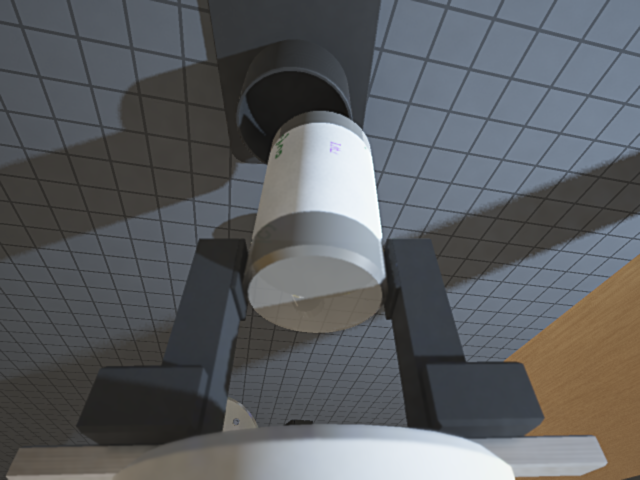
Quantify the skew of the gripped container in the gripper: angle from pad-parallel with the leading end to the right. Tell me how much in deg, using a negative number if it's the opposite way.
+1.7
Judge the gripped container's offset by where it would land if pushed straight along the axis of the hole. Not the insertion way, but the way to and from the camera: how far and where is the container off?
12.4 mm too far from the camera
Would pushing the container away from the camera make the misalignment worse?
Yes
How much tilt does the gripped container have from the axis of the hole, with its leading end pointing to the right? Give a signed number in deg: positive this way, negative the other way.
+1.8
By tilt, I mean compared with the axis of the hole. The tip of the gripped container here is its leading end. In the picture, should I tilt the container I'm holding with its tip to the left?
Yes
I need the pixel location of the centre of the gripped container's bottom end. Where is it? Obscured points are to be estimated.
(321, 154)
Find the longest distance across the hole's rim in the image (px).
111
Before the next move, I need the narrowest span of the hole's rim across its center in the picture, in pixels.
99
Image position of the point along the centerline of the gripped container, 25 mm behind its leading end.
(319, 189)
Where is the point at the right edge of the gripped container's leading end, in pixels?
(365, 157)
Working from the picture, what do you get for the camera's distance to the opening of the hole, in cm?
16.5 cm
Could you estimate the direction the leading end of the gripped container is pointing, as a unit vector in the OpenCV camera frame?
[0.01, -0.72, 0.70]
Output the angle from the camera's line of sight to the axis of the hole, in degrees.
30.5
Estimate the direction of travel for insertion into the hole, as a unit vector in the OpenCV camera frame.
[-0.02, -0.73, 0.68]
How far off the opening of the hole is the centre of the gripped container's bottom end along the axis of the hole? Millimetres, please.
2.3 mm
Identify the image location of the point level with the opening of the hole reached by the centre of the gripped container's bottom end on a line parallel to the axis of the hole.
(321, 151)
